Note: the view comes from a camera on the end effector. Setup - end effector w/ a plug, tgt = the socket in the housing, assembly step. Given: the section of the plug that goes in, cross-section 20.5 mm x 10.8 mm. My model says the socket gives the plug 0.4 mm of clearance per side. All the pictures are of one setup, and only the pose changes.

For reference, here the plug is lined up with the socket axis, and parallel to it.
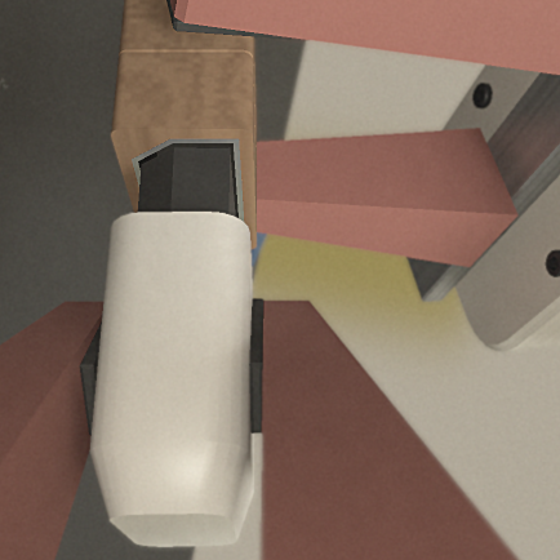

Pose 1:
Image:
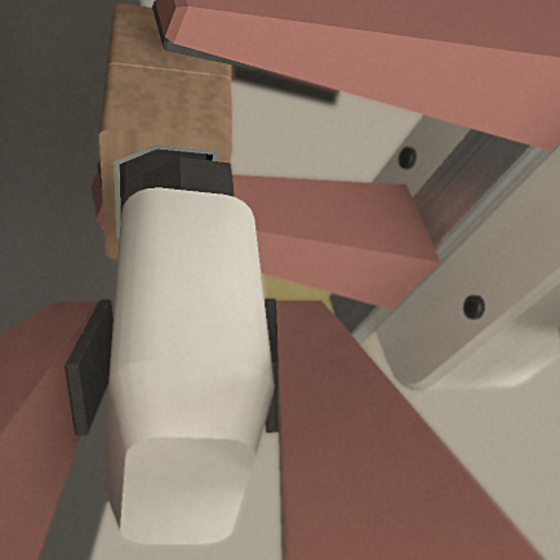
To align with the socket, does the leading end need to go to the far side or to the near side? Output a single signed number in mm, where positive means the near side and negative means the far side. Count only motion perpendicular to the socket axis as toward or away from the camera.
+0.2
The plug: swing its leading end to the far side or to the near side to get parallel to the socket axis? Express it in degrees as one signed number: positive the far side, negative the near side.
-12.2
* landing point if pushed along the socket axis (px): (181, 208)
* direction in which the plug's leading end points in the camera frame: [-0.10, -0.75, 0.65]
